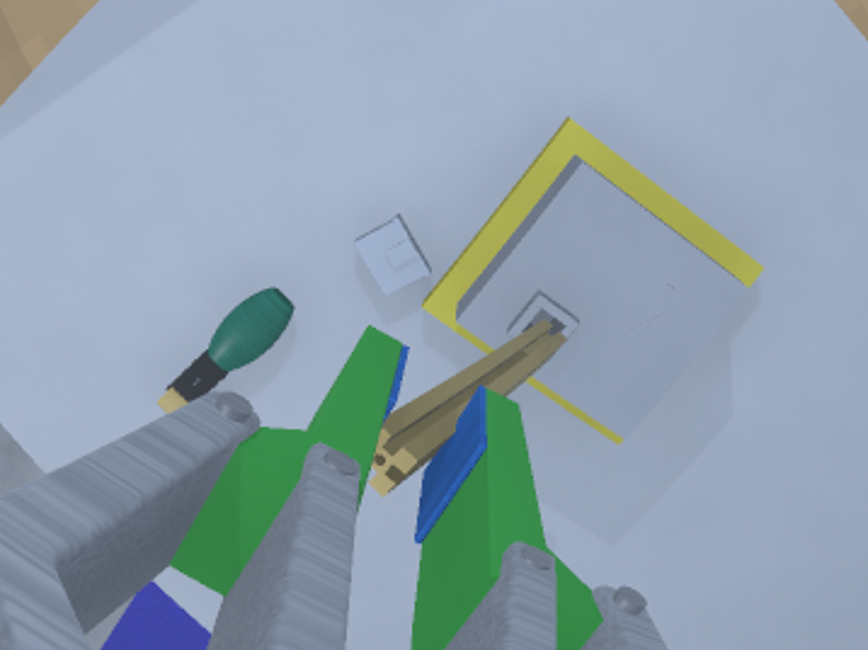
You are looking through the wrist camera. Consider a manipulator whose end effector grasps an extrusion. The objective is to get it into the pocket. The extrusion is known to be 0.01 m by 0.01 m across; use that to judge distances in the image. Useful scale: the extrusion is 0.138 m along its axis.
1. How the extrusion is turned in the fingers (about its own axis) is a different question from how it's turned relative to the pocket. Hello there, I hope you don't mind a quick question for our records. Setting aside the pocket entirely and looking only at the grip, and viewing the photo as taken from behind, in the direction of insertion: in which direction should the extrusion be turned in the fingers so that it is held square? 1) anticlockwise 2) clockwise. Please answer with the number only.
1
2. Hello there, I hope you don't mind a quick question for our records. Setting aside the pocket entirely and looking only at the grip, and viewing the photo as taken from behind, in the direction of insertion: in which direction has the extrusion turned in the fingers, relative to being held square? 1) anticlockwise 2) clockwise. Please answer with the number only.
2
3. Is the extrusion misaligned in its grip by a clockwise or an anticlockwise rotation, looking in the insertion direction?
Clockwise
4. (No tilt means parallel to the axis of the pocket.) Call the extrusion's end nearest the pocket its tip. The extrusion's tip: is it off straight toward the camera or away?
Away, by 13°.
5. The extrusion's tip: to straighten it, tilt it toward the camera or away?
Toward, by 13°.
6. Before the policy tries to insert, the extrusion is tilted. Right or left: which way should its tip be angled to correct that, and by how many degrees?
Left, 14 degrees
